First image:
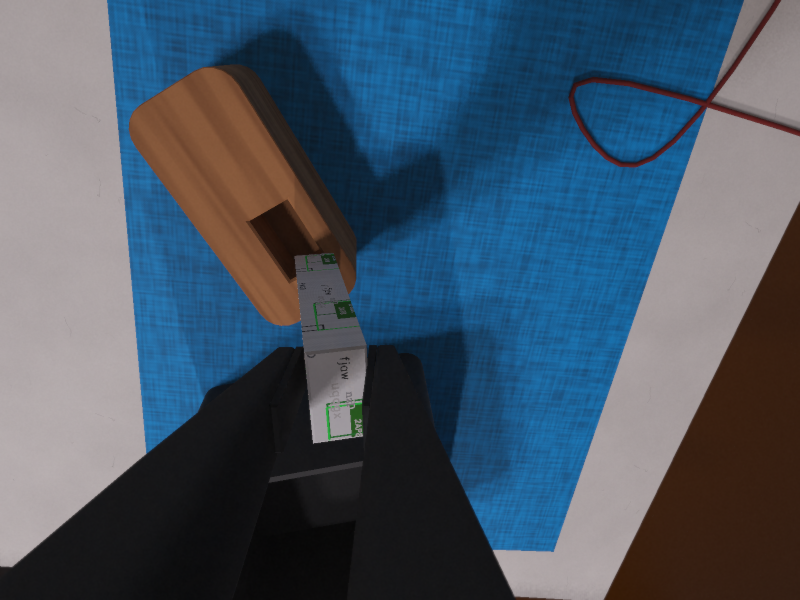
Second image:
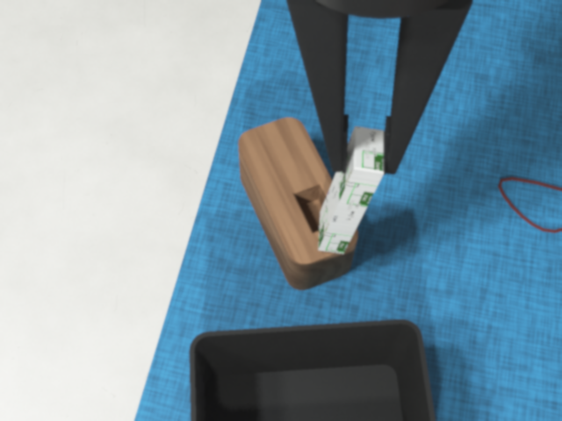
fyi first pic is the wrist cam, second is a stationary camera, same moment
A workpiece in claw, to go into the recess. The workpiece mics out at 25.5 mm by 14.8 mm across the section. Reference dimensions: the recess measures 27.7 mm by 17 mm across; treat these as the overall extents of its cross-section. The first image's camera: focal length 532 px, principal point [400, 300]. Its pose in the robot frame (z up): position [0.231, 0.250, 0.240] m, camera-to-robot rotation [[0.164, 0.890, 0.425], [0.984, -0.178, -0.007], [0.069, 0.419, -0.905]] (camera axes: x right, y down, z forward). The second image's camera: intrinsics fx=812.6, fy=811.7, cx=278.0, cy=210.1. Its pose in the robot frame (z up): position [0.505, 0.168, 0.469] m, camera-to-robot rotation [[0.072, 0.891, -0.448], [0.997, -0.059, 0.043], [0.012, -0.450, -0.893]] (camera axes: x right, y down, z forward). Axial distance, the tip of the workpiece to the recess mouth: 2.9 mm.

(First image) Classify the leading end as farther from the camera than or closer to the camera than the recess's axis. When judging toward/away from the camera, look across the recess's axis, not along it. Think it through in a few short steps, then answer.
The first image: leading end at [316, 285], recess at [288, 241]
The second image: leading end at [331, 233], recess at [316, 207]
Let g be the gap along the axis, d the offset away from the first image's camera, and s the offset to the right in the first image
s ≈ 14.6 mm
In the first image it looks 12.1 mm out along the axis: 0.34 g + 0.93 d - 0.1 s = 12.1
In the second image it looks -13.7 mm out along the axis: 0.46 g - 0.85 d - 0.25 s = -13.7
Solving: g = 3.0 mm, d = 13.5 mm
So: farther
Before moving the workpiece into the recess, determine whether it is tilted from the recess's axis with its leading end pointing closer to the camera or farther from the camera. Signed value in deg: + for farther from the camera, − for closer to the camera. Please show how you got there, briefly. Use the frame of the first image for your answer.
Leading end at [316, 285]
50 mm back along its center line: [327, 336]
If it were straight, that would be at [304, 349]
The difference has a component of 16.5 px closer to the camera
At about 2.85 px/mm, that's 16.5 / 2.85 = 5.8 mm
Its back end leans asin(5.8 / 50) = 7° that way, so its leading end points farther from the camera
So: 7
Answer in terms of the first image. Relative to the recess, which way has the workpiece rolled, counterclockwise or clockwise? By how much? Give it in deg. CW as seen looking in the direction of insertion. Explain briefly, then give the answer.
Across its leading end, its midline runs from [299, 286] to [333, 283]
Matched to the recess, that would run from [301, 294] to [331, 276]
So it's rolled about 28° clockwise
So: clockwise, 28°
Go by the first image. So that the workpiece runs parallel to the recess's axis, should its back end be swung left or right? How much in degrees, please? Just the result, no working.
left, 6°
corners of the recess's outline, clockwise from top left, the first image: [248, 221], [287, 199], [326, 260], [289, 280]
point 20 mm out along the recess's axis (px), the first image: [281, 260]
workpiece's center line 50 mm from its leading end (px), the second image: [351, 187]
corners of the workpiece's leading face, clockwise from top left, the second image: [320, 213], [343, 216], [342, 253], [318, 249]
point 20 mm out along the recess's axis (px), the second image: [318, 191]
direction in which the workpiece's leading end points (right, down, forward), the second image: [-0.16, 0.50, 0.85]
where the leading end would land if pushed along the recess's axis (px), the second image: [331, 235]
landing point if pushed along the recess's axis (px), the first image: [317, 282]
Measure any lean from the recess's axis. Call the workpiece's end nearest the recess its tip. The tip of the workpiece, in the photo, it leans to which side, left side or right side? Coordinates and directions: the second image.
left
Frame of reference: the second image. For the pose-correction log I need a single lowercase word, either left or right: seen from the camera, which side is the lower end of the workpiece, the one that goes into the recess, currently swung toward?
left
